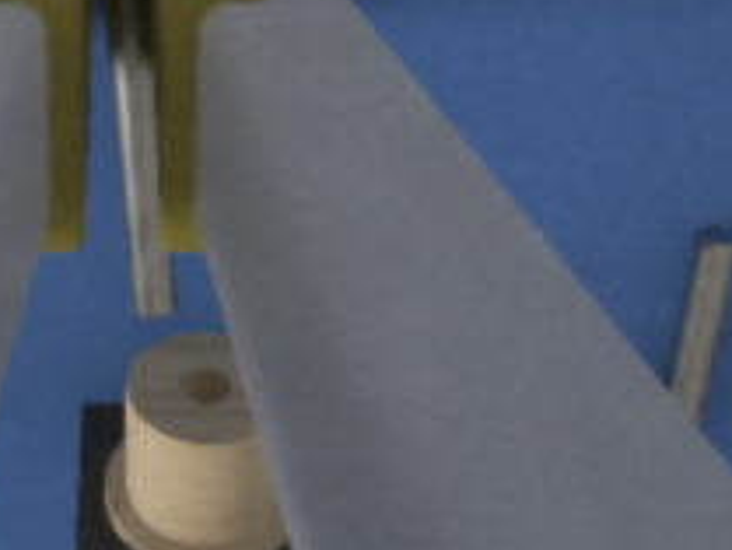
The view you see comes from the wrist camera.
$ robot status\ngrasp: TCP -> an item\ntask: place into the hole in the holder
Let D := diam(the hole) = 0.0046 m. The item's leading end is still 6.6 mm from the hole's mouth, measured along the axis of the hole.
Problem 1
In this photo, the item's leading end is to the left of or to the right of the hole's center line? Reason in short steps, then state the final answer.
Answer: Leading end at (155, 309), hole at (205, 385)
Gap along the axis ≈ 6.6 mm
Pushed straight in, it lands at (154, 367)
Its miss has a component of 50.8 px to the left
Scale that way ≈ 10.93 px/mm
Offset = 50.8 / 10.93 = 4.6 mm
Answer: left

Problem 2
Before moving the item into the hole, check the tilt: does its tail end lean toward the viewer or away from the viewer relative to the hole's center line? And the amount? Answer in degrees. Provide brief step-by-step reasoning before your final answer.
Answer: If it were straight, the item would be seen about 51° from end-on
It's seen about 58° from end-on
Its tail end leans 58 - 51 = 7° away from the viewer, so its leading end points toward the viewer
Answer: away, 7°

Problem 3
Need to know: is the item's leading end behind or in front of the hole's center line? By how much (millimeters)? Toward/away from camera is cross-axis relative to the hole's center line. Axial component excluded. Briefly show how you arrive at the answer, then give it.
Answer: Leading end at (155, 309), hole at (205, 385)
Gap along the axis ≈ 6.6 mm
Pushed straight in, it lands at (154, 367)
Its miss has a component of 16.3 px away from the viewer
Scale that way ≈ 7.66 px/mm
Offset = 16.3 / 7.66 = 2.1 mm
Answer: behind, 2.1 mm

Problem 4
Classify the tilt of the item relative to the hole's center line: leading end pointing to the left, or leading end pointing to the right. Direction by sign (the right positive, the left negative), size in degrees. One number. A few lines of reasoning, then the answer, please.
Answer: Leading end at (155, 309)
20 mm back along its center line: (137, 104)
If it were straight, that would be at (157, 116)
The difference has a component of 21.4 px to the left
At about 11.58 px/mm, that's 21.4 / 11.58 = 1.8 mm
Its tail end leans asin(1.8 / 20) = 5° that way, so its leading end points to the right
Answer: 5
